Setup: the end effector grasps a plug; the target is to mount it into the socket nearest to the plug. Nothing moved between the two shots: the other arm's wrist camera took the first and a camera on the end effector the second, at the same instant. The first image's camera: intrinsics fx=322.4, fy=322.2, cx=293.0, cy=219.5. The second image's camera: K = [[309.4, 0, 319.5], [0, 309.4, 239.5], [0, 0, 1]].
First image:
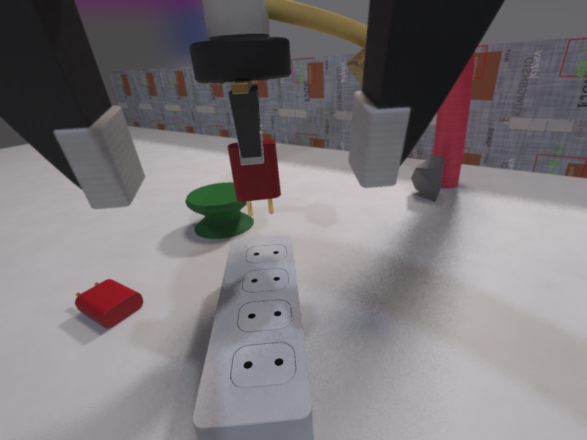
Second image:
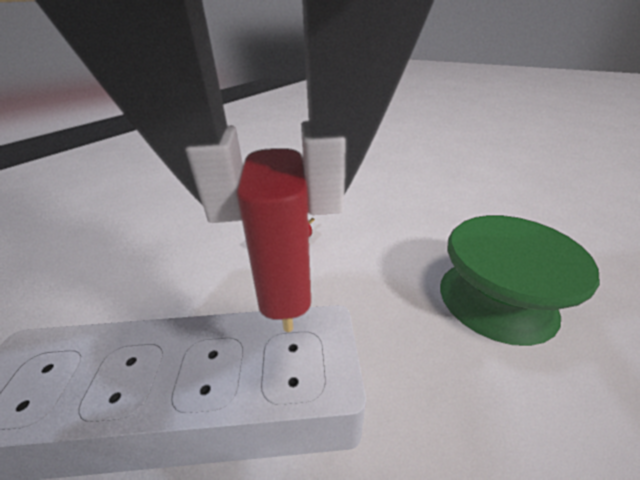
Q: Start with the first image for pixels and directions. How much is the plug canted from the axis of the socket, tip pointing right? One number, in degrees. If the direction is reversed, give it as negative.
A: 1
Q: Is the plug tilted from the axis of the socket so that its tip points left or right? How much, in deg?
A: 1° right
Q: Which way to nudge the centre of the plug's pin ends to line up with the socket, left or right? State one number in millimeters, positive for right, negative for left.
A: 0.5
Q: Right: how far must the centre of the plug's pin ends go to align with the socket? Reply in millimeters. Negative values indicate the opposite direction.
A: 0.5
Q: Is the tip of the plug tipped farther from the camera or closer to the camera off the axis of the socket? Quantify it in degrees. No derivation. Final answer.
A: 1° closer
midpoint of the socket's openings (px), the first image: (266, 253)
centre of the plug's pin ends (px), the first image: (261, 214)
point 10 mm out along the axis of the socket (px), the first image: (265, 244)
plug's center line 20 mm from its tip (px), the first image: (258, 194)
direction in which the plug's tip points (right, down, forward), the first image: [0.08, 0.90, 0.42]
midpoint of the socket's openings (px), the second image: (293, 364)
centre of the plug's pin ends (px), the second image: (288, 310)
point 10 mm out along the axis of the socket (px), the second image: (291, 353)
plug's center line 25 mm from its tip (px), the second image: (283, 267)
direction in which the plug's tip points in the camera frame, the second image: [0.01, 0.81, 0.59]
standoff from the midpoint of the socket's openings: 41.4 mm
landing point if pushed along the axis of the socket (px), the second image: (295, 363)
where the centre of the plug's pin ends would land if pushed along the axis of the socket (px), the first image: (265, 252)
